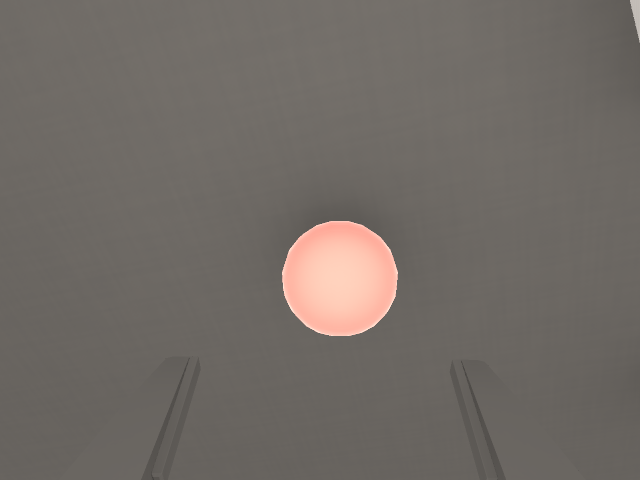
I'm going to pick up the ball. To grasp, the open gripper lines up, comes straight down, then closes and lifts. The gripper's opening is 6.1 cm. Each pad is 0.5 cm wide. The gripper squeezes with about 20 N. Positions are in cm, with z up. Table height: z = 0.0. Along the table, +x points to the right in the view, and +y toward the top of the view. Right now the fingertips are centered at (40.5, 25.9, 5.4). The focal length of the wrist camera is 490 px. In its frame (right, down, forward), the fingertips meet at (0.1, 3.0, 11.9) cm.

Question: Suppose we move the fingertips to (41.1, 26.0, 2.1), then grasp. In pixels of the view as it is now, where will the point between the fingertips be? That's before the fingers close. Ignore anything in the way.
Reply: (345, 279)

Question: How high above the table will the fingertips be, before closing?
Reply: 2.1 cm

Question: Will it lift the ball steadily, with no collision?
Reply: Yes
